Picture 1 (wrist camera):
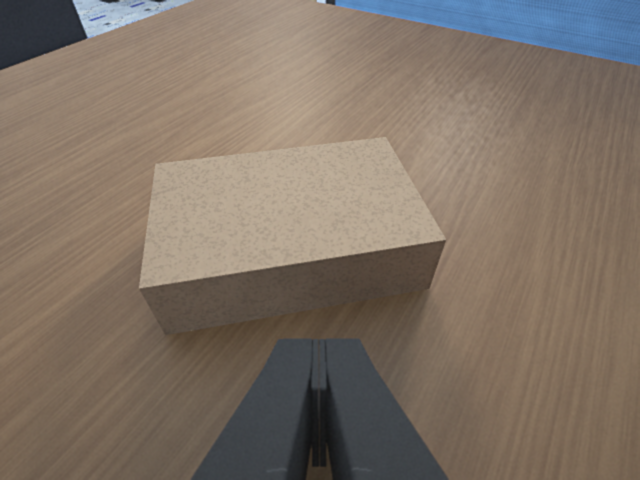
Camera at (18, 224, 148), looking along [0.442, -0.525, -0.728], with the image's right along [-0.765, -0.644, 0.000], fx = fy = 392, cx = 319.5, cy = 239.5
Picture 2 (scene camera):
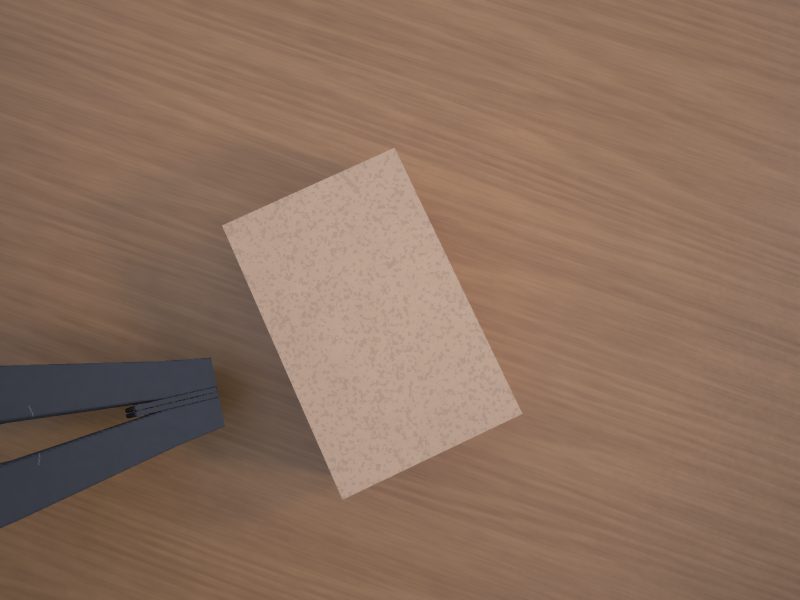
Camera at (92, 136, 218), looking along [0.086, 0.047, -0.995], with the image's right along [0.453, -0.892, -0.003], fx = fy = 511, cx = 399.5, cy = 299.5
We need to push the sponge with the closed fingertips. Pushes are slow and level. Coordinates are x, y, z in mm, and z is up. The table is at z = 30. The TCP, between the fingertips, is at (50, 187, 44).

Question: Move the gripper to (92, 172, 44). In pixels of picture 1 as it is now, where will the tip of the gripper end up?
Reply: (253, 264)

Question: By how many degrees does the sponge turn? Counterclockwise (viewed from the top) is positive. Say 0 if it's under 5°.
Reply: -16

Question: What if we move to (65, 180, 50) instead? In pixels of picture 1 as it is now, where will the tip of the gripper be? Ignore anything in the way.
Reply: (291, 312)

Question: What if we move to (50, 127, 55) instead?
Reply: (434, 224)

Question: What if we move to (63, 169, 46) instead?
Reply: (324, 299)

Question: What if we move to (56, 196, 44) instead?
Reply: (280, 381)

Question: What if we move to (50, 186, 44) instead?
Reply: (320, 368)
